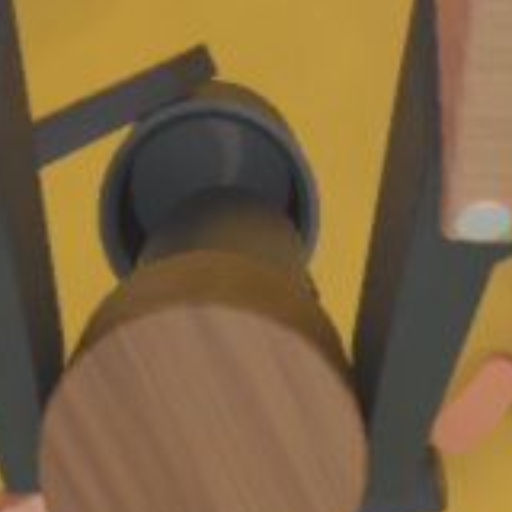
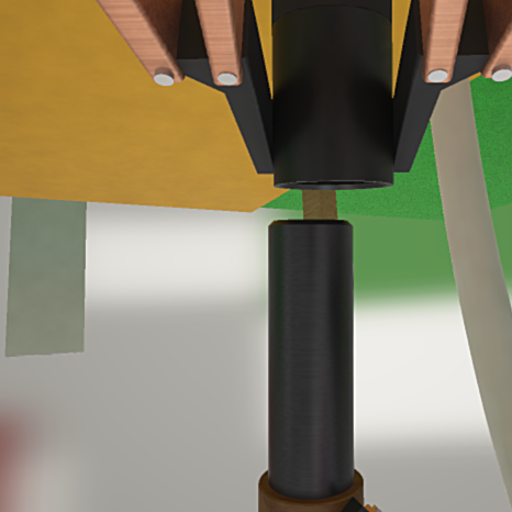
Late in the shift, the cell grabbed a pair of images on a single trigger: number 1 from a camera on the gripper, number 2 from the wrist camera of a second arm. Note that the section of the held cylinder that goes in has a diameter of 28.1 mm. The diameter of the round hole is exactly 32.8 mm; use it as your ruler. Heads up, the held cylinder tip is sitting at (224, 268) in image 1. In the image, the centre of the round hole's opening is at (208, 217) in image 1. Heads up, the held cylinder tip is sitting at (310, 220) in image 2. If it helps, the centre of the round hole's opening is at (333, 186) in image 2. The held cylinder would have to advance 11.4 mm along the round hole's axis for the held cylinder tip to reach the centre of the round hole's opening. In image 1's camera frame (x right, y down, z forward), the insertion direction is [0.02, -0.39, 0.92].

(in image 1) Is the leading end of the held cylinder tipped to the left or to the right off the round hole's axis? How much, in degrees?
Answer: Right, 1.2°
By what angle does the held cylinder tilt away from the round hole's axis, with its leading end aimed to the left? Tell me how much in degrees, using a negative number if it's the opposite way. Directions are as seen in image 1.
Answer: -1.2
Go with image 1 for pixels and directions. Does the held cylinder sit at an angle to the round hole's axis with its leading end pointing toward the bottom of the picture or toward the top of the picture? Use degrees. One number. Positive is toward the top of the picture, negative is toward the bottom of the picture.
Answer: 1.1
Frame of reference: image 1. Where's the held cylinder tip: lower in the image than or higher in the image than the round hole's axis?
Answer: Lower
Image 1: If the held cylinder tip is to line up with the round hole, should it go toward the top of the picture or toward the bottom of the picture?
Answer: Up
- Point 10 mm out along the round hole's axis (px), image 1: (208, 224)
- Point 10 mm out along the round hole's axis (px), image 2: (333, 216)
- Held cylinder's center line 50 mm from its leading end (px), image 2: (311, 372)
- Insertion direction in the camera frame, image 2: [-0.01, -1.00, -0.02]
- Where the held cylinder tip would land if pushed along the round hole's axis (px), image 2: (310, 186)
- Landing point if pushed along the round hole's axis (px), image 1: (224, 258)
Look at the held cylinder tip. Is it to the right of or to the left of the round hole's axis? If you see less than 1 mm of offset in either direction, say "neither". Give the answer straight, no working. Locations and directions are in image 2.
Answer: Left
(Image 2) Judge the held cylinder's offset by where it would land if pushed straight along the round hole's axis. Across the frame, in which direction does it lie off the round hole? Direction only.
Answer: left
